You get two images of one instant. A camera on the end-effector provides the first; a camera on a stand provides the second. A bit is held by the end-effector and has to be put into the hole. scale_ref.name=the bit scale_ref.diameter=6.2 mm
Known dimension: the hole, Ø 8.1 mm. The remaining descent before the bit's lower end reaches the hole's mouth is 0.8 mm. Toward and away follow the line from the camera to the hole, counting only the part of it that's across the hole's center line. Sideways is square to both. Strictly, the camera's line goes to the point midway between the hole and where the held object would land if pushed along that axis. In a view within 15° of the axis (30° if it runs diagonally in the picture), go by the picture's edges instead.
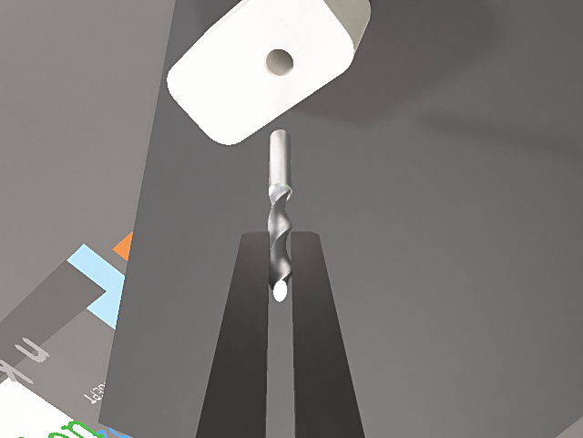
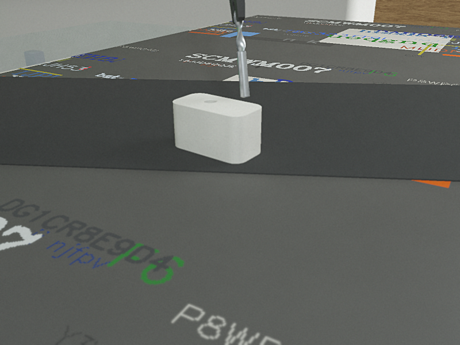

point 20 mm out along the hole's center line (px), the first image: (258, 96)
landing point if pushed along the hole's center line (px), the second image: (245, 98)
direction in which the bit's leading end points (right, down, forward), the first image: [-0.01, -0.60, 0.80]
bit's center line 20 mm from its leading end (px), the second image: (242, 66)
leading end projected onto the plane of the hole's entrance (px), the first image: (281, 136)
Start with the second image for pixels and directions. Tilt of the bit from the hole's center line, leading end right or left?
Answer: right
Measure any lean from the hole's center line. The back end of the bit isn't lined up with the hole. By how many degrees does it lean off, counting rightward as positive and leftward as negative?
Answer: -5°
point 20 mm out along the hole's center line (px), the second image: (209, 70)
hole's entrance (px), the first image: (279, 63)
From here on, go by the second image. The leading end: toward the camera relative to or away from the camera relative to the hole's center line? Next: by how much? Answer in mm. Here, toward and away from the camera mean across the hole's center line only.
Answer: away, 5.2 mm
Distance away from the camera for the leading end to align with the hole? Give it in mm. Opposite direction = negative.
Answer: -5.2
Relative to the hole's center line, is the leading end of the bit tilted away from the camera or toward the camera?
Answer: toward
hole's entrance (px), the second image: (210, 101)
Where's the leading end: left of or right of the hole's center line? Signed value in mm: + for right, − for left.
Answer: 22.8
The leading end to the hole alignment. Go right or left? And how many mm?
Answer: left, 22.8 mm
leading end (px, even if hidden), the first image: (280, 137)
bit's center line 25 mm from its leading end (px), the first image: (280, 184)
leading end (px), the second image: (245, 97)
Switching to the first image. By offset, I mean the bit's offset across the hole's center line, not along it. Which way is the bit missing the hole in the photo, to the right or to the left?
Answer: It's missing it to the right.
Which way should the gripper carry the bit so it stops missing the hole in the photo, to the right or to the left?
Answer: It should carry it to the left.
